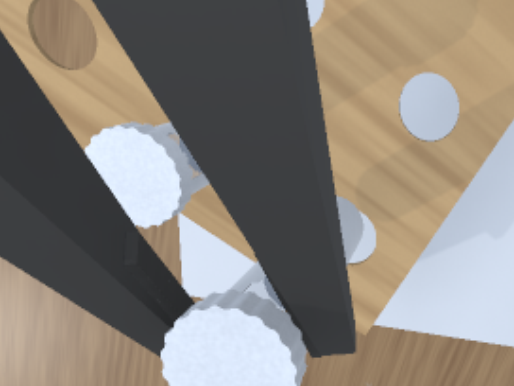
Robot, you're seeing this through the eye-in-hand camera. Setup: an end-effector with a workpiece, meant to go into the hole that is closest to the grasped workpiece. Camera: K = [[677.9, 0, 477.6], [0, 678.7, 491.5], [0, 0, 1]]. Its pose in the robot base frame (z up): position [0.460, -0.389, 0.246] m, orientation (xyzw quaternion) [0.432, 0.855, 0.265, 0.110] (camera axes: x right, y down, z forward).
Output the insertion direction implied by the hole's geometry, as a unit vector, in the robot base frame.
[0.00, 0.00, -1.00]

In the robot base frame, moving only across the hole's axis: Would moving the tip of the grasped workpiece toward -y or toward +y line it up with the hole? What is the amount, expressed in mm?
+y, 4.4 mm

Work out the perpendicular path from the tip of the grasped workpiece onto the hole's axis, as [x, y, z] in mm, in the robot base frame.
[3.8, 4.4, 0.0]

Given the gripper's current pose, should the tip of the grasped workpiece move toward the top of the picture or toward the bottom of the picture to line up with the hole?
Down

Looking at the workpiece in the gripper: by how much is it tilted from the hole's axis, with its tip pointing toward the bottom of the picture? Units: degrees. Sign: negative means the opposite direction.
2

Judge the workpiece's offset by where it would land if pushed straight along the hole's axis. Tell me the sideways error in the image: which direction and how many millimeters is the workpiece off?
Left, 1.2 mm

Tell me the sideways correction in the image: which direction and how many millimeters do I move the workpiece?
Right, 1.2 mm

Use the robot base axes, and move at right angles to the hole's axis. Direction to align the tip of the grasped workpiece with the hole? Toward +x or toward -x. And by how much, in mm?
+x, 3.8 mm

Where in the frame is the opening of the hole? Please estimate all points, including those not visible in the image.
(348, 237)

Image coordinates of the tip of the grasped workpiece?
(336, 224)

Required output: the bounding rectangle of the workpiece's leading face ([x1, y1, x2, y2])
[312, 198, 361, 249]

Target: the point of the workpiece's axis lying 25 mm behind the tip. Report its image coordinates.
(321, 245)

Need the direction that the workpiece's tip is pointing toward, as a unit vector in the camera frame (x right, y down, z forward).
[-0.04, -0.53, 0.85]

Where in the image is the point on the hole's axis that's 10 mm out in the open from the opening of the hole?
(344, 246)

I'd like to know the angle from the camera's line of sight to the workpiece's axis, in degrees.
13°

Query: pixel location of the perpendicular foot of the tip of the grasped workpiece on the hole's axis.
(343, 246)

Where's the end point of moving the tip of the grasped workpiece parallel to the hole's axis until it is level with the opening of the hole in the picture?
(342, 215)

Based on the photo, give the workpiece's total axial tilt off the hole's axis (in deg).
2°

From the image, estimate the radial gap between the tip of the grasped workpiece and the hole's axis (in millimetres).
5.8 mm
